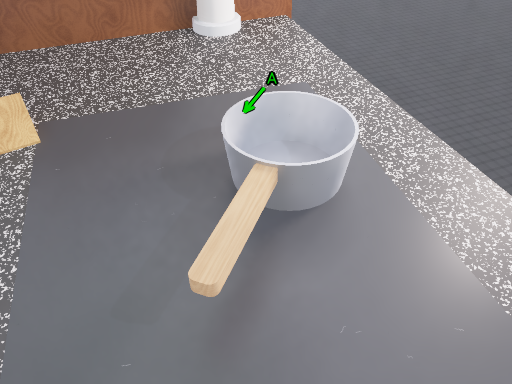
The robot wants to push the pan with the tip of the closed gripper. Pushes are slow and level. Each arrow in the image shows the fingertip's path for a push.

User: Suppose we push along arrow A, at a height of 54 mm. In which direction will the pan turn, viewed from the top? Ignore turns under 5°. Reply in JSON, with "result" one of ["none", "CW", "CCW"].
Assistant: {"result": "CCW"}
